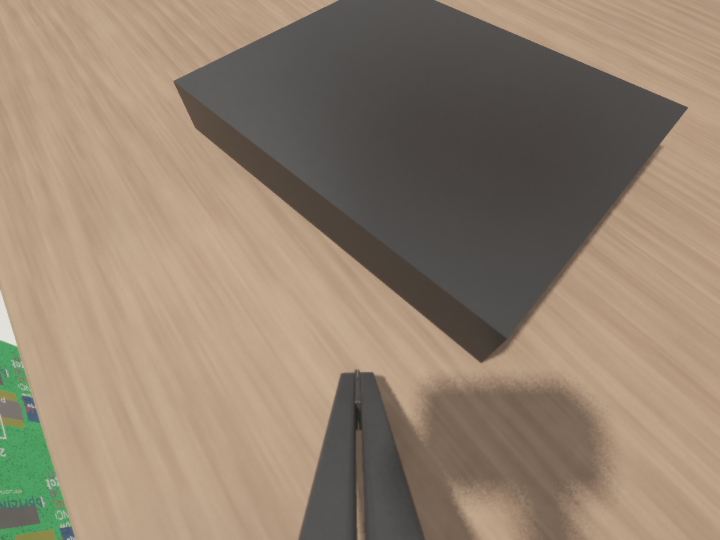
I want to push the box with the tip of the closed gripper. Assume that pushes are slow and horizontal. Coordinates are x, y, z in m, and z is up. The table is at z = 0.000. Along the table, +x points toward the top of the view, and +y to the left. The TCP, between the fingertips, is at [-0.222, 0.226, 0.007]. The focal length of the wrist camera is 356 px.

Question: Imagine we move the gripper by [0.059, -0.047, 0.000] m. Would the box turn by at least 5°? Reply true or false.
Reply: true

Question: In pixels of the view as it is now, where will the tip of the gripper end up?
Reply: [476, 231]

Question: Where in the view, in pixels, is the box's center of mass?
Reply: [419, 118]

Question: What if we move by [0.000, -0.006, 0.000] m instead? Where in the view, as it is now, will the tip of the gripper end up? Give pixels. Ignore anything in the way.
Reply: [375, 382]

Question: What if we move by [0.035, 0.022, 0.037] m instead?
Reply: [278, 222]
